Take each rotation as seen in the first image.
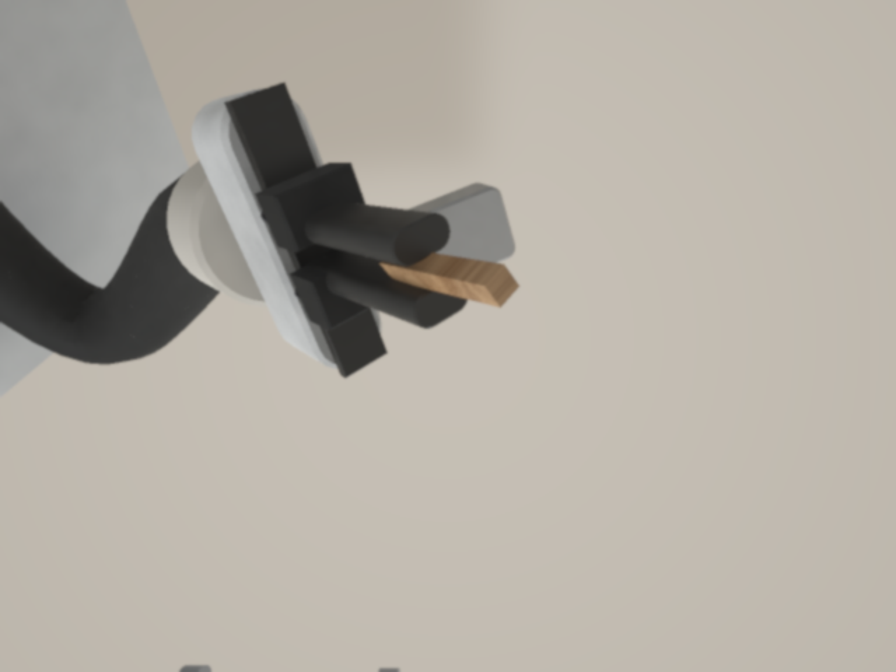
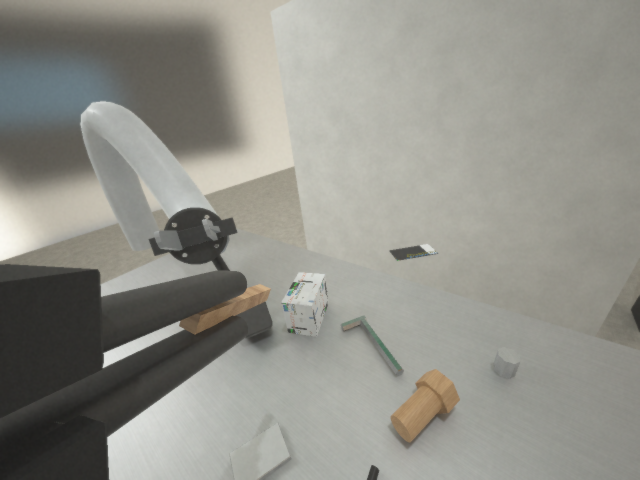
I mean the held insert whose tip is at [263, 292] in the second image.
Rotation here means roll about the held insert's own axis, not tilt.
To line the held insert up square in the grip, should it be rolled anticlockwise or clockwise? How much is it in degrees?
19° clockwise
